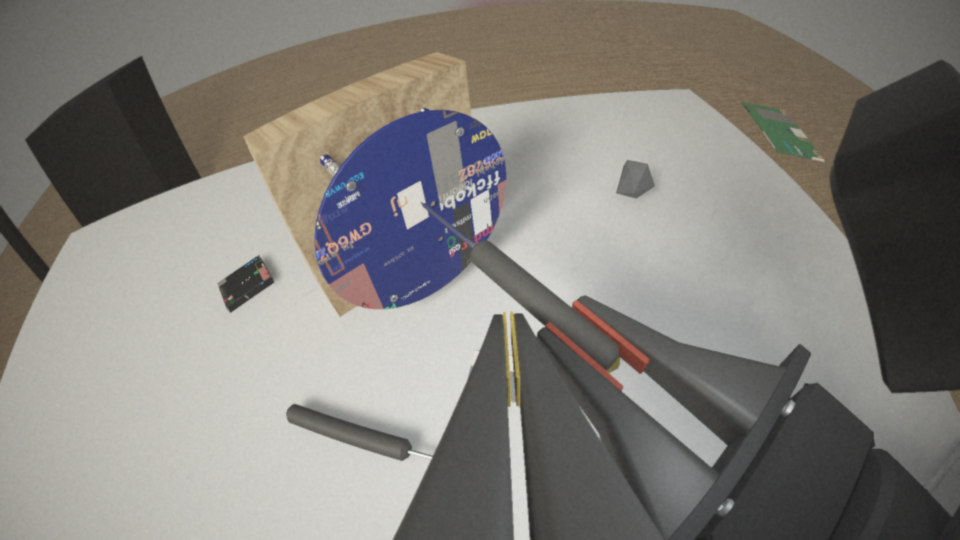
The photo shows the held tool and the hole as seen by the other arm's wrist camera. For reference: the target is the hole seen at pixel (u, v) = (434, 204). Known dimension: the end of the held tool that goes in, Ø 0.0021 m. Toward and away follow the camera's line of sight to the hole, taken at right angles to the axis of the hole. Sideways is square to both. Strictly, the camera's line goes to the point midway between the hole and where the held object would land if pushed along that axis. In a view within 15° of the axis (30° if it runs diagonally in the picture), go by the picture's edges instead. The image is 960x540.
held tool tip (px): (420, 202)
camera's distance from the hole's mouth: 18.0 cm
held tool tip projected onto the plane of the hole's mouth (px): (420, 202)
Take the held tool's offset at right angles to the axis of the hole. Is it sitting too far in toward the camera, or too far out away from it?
Too far in toward the camera
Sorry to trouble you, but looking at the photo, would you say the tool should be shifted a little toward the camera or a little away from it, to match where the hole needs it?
away
